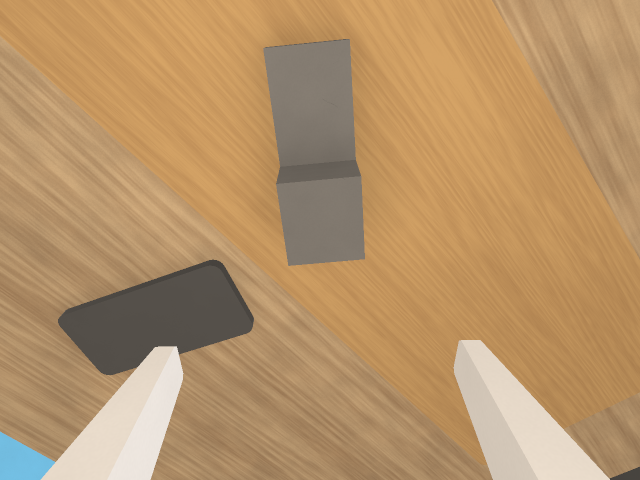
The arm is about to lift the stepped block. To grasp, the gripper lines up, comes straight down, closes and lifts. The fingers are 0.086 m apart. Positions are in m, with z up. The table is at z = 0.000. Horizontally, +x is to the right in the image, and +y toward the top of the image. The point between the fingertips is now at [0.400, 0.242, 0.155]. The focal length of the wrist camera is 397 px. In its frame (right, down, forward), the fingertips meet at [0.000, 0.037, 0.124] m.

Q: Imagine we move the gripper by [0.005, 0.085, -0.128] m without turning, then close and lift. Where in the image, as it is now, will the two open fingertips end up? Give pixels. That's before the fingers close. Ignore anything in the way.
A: [237, 42] and [410, 40]

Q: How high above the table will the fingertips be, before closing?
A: 0.027 m

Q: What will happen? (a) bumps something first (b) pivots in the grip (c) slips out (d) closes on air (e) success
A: d

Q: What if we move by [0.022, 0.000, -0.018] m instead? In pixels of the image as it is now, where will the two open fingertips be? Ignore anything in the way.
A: [258, 321] and [501, 315]

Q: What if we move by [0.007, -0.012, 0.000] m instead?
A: [207, 387] and [471, 382]
